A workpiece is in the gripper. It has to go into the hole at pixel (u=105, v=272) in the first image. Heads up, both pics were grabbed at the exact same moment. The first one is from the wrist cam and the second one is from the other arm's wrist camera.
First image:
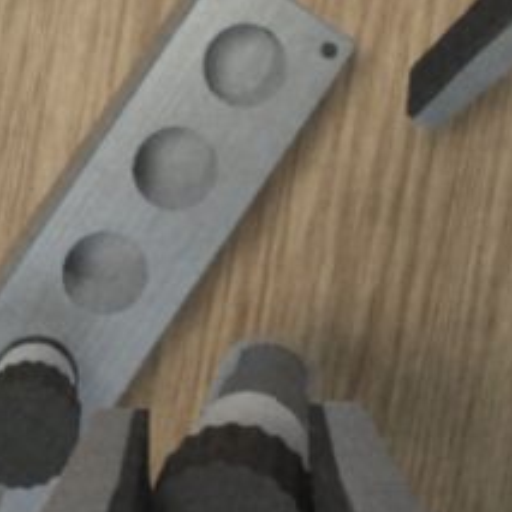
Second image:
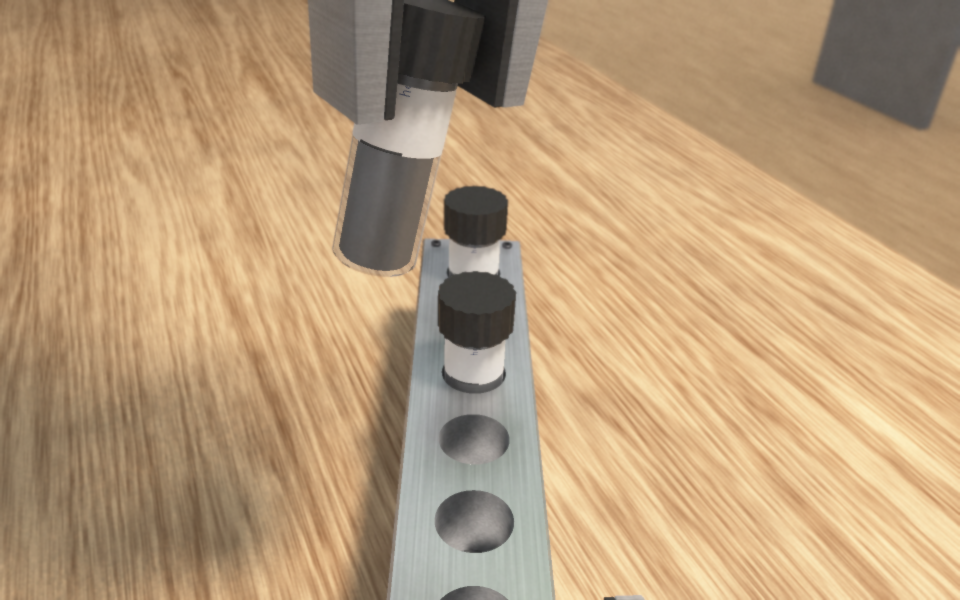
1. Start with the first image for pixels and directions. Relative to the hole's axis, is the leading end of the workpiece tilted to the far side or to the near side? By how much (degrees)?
far side, 3 degrees
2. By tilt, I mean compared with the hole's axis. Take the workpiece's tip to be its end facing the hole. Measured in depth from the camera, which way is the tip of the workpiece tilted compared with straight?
Away from the camera
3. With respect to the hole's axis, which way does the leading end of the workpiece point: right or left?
right
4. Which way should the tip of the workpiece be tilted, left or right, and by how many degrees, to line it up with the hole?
Left, 14 degrees
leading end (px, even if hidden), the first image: (269, 383)
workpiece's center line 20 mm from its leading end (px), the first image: (255, 432)
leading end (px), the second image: (373, 258)
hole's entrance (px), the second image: (474, 438)
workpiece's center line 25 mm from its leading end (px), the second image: (396, 150)
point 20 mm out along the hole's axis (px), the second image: (476, 384)
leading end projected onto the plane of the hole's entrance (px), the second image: (383, 481)
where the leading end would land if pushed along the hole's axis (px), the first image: (229, 266)
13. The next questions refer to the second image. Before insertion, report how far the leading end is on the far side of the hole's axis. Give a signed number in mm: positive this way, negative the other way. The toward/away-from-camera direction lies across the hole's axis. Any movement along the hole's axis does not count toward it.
-16.0
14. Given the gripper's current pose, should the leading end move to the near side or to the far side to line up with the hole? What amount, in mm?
far side, 16.0 mm
